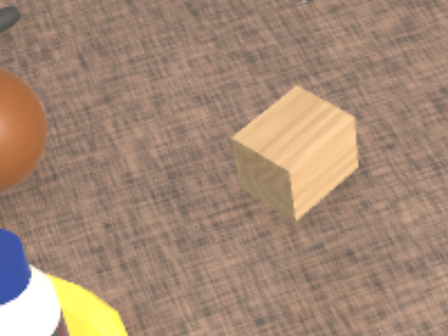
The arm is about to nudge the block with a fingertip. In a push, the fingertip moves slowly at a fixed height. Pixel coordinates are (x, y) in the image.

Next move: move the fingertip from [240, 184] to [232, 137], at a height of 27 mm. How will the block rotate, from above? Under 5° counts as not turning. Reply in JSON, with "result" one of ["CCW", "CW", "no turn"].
{"result": "CW"}
